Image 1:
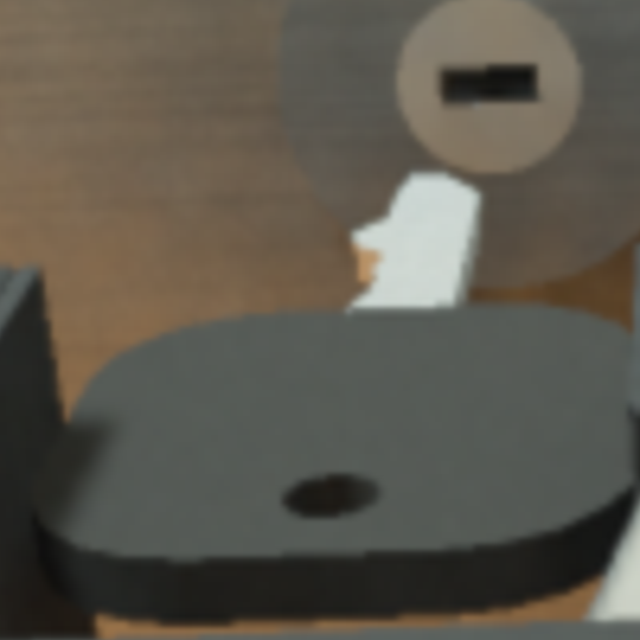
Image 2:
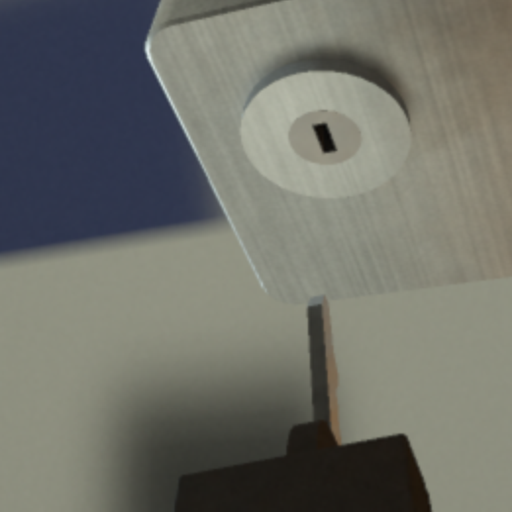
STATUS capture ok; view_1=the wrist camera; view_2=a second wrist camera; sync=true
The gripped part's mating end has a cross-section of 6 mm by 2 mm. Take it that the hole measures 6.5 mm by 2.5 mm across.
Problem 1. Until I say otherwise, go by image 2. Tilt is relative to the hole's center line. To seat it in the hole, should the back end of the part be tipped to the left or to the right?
left
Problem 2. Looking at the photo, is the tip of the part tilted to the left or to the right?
To the left.
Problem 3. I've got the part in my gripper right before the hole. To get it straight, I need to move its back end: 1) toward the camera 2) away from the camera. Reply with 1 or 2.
2
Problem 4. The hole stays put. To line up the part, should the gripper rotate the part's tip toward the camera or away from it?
Rotate the tip 3.2° toward the camera.
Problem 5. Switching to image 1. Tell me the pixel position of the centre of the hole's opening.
[488, 84]
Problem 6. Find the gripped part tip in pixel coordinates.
[429, 193]
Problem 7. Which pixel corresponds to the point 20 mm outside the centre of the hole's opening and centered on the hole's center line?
[452, 152]
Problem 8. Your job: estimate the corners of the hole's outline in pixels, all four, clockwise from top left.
[437, 67], [537, 63], [539, 101], [440, 105]
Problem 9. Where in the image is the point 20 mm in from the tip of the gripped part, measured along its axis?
[389, 335]
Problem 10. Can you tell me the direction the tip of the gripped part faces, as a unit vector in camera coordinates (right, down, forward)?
[-0.02, -0.41, 0.91]
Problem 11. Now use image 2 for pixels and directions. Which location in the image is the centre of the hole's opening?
[324, 137]
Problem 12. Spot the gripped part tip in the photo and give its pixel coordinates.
[319, 300]
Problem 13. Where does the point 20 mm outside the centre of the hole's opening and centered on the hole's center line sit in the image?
[321, 238]
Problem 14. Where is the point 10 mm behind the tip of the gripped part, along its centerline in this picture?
[324, 371]
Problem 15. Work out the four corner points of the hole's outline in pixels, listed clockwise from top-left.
[311, 124], [326, 121], [337, 150], [323, 153]
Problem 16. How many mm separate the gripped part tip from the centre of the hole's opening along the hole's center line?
30 mm
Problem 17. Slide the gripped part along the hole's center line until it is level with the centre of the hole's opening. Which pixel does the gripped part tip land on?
[325, 138]
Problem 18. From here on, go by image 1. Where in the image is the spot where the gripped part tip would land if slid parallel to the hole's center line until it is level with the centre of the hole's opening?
[487, 85]
